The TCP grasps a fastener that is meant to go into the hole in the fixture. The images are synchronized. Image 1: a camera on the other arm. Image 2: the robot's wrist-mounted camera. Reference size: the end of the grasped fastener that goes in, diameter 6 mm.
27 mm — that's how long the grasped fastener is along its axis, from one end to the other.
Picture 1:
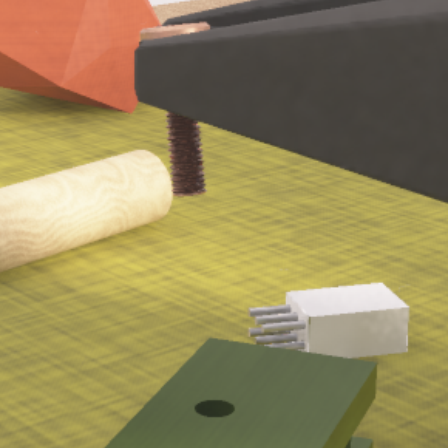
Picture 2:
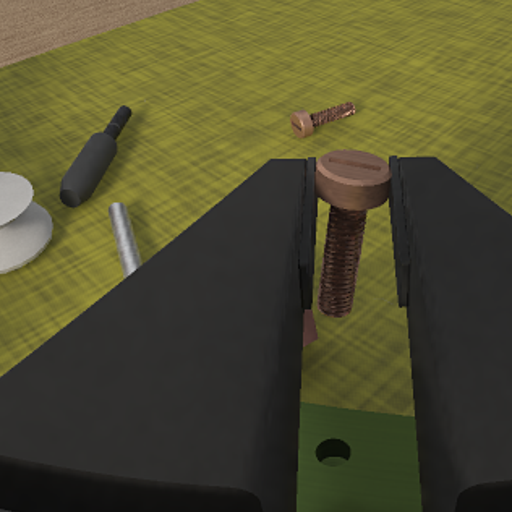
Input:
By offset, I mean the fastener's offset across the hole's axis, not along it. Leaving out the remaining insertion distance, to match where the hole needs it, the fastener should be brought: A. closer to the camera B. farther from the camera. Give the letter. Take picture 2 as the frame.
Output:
A

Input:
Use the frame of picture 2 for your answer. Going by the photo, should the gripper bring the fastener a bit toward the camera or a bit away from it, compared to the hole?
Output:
A bit toward the camera, 4.5 mm.
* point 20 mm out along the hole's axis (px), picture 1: (215, 300)
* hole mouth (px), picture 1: (214, 408)
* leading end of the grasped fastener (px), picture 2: (334, 307)
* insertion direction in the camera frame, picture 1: [0.02, 0.93, 0.36]
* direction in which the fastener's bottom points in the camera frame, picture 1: [0.10, 0.98, 0.20]

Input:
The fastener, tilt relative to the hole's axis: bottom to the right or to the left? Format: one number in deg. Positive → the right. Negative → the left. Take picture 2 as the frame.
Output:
-8

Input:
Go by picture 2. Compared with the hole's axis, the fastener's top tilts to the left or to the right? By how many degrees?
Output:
right, 8°
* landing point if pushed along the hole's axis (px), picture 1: (189, 403)
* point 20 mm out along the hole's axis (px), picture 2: (329, 394)

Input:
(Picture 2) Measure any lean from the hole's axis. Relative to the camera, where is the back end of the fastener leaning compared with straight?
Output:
Away from the camera
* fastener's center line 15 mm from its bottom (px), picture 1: (181, 102)
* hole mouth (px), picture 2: (333, 452)
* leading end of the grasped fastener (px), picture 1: (189, 193)
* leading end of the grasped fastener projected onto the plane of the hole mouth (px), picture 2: (340, 434)

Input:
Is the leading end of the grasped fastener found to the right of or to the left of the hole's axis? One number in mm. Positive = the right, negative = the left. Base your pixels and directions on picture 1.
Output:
-4.3
